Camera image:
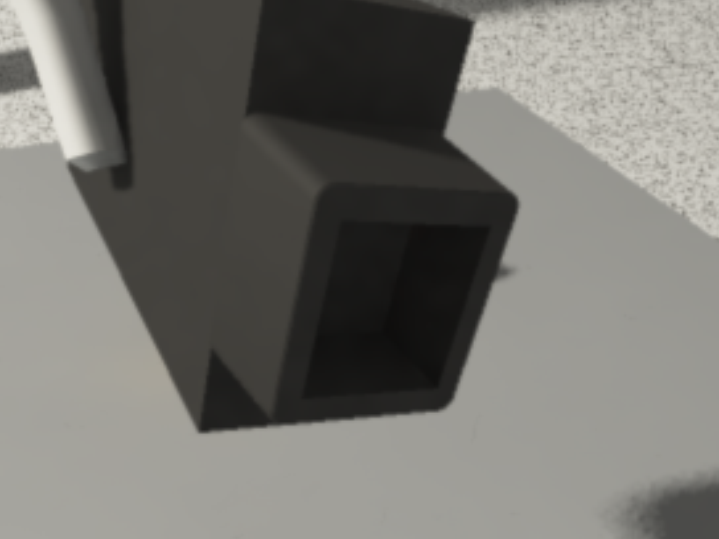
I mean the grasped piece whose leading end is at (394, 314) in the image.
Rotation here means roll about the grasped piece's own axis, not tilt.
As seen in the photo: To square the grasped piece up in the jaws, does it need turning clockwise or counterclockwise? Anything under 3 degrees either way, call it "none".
counterclockwise

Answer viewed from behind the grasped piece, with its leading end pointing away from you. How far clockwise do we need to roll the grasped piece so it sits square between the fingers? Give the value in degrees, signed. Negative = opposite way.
14

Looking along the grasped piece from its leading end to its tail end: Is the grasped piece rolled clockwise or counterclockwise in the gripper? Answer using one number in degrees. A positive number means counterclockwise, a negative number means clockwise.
-14

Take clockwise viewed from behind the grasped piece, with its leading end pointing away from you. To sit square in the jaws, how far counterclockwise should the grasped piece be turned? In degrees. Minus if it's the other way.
-14
